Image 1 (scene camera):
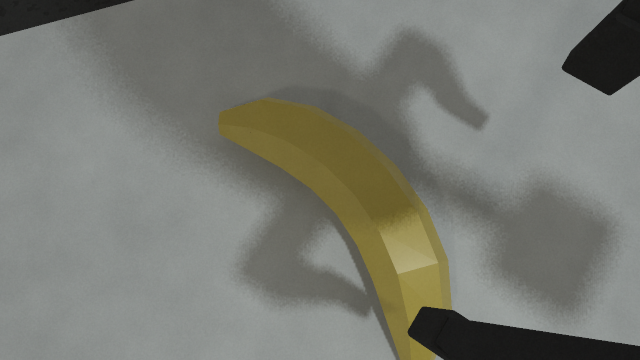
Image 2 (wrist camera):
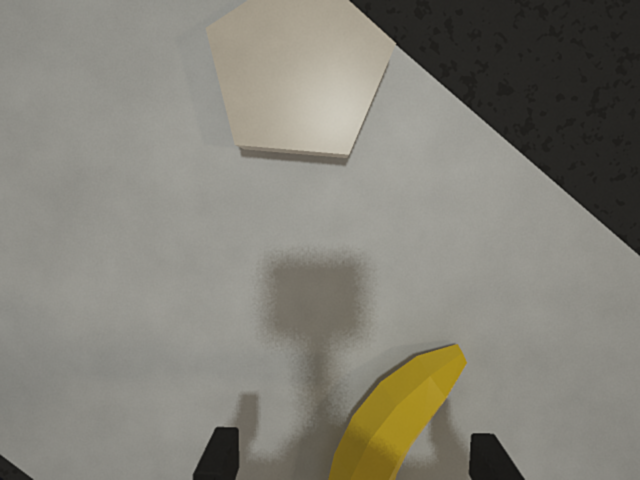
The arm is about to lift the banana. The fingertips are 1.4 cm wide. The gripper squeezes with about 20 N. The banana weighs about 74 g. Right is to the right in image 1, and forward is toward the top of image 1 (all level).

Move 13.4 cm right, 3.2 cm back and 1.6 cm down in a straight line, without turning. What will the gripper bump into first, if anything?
Nothing
